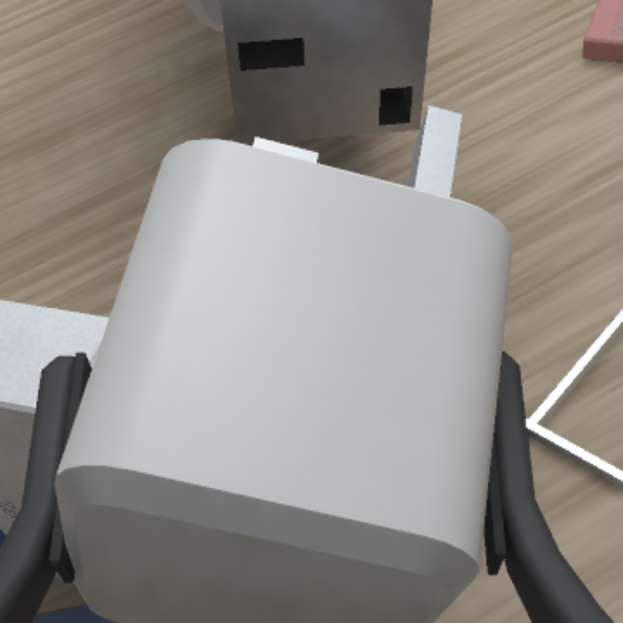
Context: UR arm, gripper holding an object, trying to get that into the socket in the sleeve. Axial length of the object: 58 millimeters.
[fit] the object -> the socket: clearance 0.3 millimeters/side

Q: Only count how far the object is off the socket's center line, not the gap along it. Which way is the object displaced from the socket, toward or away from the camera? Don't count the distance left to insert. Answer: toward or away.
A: away
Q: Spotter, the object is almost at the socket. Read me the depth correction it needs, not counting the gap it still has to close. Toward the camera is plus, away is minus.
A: +3.3 mm
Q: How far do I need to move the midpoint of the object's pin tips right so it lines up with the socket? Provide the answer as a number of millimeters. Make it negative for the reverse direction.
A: 0.6
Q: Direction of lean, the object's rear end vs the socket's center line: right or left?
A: Left
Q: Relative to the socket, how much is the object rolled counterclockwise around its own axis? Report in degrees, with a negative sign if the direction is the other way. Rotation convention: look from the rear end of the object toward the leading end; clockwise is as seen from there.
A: -10
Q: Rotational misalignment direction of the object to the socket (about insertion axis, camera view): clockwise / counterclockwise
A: clockwise
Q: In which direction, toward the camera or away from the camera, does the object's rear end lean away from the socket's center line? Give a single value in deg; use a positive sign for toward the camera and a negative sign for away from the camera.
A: 3
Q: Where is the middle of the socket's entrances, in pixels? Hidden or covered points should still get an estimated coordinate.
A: [328, 49]
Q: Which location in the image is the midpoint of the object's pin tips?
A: [343, 168]
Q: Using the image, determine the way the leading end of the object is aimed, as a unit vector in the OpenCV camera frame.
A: [0.16, -0.86, 0.48]
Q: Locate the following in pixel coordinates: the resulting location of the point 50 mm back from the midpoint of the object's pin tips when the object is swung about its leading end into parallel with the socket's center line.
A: [404, 534]
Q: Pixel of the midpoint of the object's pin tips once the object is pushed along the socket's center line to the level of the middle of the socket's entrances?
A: [327, 70]
